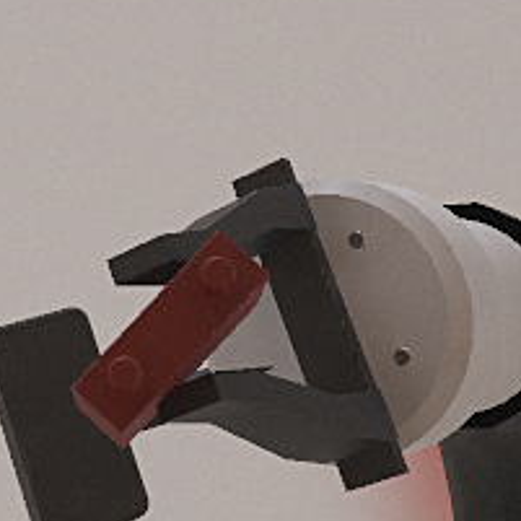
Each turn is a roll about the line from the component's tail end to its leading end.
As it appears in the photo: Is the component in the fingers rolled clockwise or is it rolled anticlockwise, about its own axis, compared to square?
Anticlockwise
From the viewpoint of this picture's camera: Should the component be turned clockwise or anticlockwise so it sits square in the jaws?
Clockwise
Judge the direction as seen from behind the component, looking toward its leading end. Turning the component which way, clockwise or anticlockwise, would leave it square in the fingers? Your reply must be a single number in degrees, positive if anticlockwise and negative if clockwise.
29
